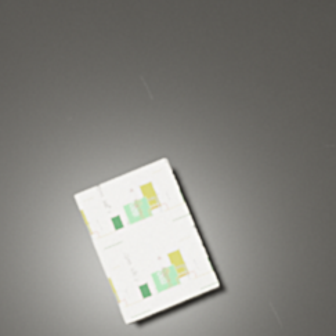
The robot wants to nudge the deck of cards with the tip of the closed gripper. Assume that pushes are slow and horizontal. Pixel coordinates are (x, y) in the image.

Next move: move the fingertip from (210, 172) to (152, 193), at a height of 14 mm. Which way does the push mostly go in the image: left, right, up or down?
left

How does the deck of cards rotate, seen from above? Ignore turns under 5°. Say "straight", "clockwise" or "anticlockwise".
anticlockwise
